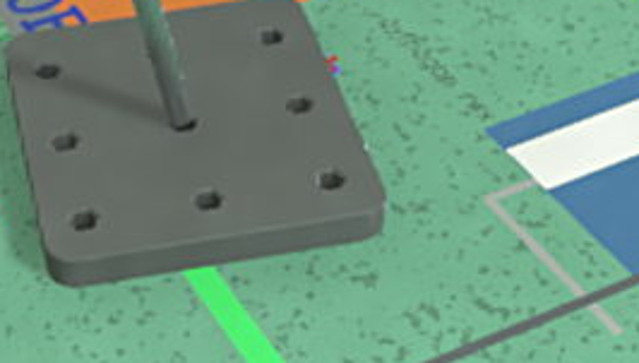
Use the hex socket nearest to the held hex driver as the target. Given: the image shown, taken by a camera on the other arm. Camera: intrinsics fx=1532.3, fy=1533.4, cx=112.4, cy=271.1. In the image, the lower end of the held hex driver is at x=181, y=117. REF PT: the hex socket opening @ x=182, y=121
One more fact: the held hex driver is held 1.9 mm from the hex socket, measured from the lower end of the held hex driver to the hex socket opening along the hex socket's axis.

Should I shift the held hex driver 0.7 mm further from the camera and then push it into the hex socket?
Not yet. Tilt the held hex driver's top 10 deg to the right and 11 deg further from the camera, pivoting on its tip. Then make that move, and push it straight in.
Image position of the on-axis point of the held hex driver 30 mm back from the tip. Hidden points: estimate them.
x=154, y=27
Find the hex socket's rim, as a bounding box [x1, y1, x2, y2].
[168, 113, 195, 130]
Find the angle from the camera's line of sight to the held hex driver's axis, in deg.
41 deg
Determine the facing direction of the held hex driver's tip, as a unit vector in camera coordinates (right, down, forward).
[0.23, 0.55, 0.81]
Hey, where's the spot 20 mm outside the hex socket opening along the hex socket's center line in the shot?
x=179, y=50
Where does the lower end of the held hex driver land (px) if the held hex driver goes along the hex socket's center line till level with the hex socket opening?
x=181, y=124
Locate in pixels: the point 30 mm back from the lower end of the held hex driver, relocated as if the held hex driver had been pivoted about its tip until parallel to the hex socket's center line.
x=177, y=7
